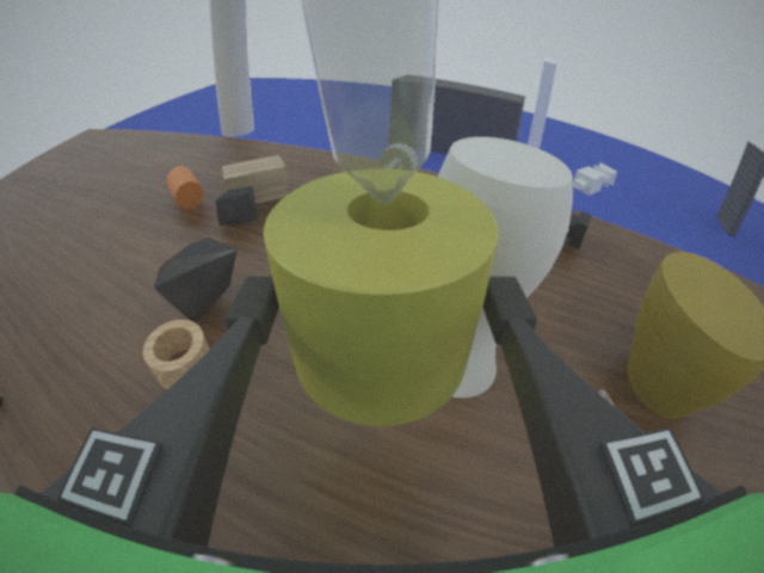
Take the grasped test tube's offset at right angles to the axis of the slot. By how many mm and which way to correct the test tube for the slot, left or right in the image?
0.9 mm right
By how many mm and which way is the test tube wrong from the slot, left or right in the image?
0.9 mm left
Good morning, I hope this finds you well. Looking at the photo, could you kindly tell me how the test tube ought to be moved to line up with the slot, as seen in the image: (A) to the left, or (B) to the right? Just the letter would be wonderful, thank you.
B
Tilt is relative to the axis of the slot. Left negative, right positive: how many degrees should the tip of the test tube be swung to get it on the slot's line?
-2°
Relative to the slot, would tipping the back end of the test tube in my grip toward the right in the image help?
Yes
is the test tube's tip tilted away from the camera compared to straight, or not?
yes
